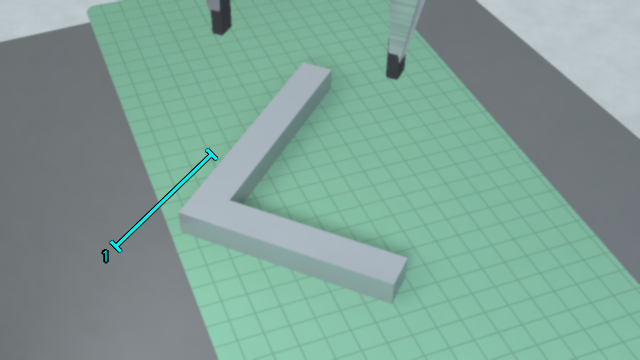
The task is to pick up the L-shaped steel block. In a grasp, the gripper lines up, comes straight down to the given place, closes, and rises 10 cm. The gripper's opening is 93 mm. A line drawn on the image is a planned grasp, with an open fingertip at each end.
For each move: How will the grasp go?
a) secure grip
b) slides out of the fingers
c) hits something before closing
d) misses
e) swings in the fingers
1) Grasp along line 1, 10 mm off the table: d
